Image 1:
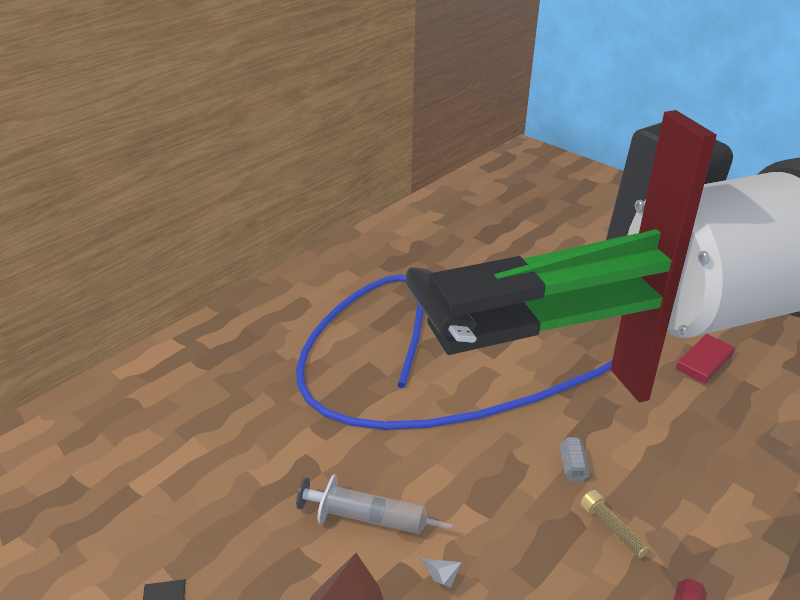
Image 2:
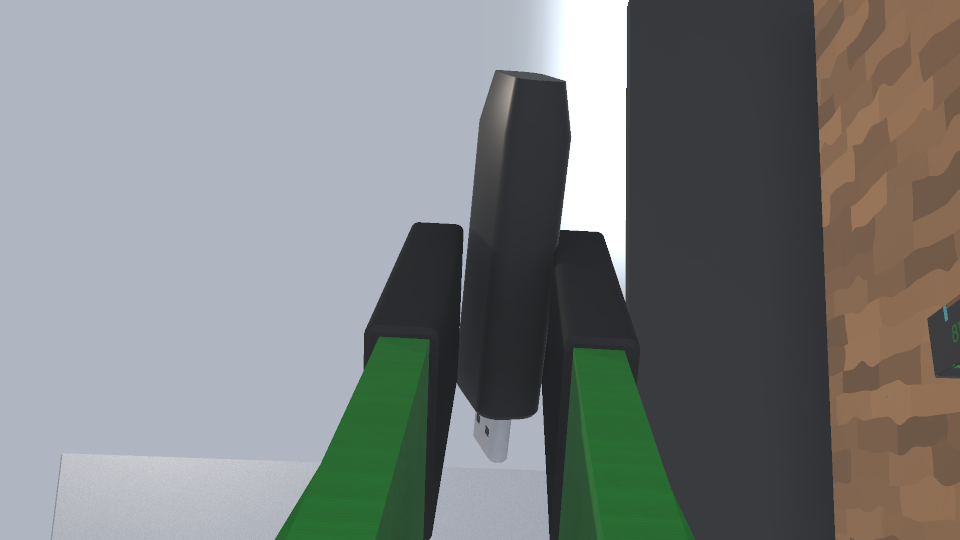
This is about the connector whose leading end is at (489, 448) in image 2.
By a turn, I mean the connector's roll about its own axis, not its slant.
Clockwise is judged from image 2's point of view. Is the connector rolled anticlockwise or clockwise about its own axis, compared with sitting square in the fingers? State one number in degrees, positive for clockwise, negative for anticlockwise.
-20
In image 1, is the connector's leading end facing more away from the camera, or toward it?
toward
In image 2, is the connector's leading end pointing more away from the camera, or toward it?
away
